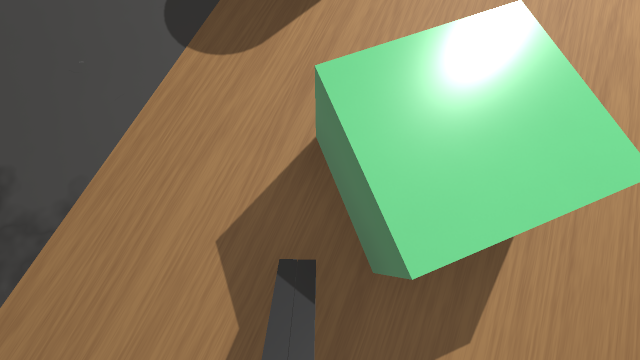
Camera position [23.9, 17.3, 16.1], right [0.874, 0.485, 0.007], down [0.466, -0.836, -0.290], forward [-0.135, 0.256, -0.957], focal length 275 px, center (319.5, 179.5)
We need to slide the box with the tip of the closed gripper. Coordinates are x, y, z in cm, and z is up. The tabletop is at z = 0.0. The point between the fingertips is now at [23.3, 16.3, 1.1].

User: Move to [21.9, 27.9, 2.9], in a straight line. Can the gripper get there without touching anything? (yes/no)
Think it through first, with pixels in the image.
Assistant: Path of the gripper's tip: [298, 274] to [378, 76]
Height above the table: 1.1 cm to 2.9 cm
After 4.0 cm, a finger hits the box at [345, 184].
Answer: no

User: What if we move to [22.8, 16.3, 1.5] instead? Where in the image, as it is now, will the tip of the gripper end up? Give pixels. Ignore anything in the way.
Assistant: [290, 270]

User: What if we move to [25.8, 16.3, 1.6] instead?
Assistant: [342, 301]

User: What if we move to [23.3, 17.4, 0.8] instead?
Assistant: [308, 256]
